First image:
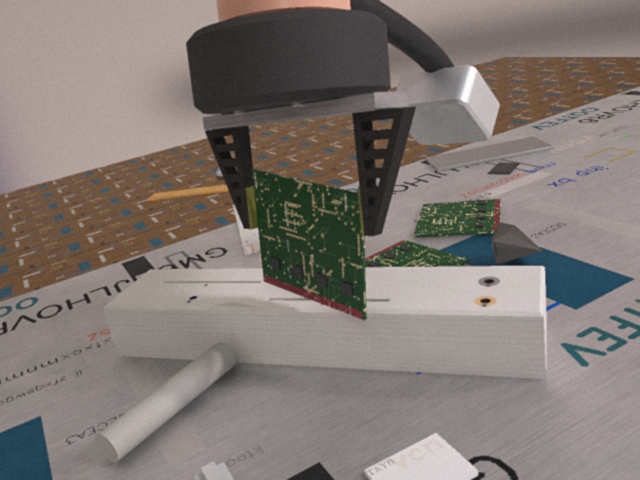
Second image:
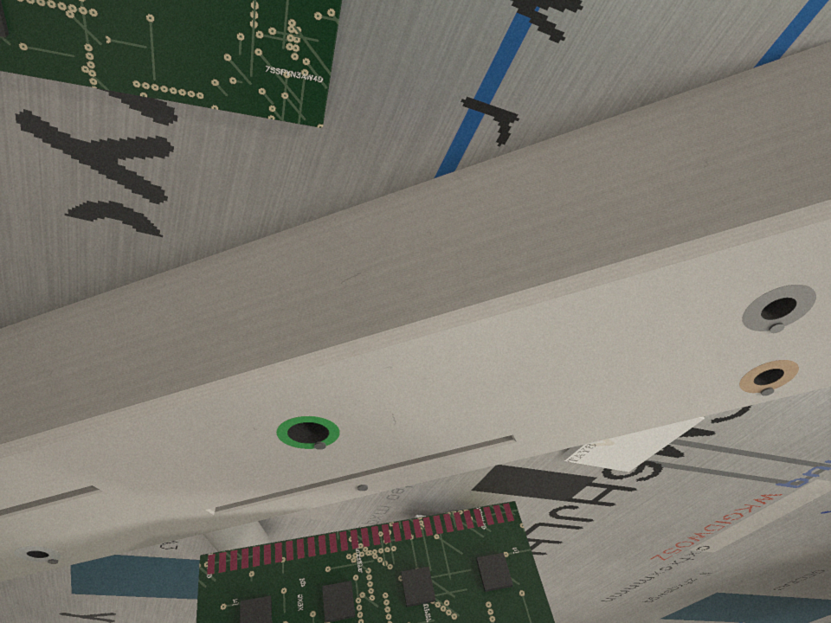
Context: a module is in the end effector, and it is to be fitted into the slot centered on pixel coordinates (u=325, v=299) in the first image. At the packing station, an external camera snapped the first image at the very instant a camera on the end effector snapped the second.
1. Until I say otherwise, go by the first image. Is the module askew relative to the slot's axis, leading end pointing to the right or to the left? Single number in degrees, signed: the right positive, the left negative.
-6.3
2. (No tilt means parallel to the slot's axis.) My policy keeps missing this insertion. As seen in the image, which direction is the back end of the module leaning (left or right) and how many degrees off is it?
Right, 6.3 degrees
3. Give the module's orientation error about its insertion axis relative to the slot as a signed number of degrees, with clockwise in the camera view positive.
21.6°
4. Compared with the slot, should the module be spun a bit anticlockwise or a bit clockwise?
anticlockwise
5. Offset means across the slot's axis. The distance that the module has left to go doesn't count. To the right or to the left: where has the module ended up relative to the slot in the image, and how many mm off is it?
To the left, 6.3 mm
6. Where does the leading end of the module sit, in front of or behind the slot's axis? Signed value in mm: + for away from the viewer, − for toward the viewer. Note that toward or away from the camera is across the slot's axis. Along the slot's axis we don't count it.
-8.0
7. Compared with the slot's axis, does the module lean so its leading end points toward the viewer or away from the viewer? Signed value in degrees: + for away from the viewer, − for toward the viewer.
3.0
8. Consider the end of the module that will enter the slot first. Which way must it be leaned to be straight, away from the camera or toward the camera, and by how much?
Toward the camera, 3.0°
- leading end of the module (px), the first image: (311,299)
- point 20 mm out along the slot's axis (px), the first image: (318,260)
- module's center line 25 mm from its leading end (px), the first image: (308,249)
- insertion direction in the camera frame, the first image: [0.17, 0.91, 0.37]
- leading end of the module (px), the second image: (363,528)
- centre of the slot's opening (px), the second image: (353,477)
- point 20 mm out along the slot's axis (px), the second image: (354,592)
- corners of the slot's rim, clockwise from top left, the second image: (210,509), (508,437), (510,442), (217,513)
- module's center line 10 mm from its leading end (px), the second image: (370,581)
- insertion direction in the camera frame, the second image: [-0.07, -0.74, 0.67]
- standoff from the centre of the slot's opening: 5.4 mm
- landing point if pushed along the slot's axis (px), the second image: (363,501)
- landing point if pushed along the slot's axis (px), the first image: (314,309)
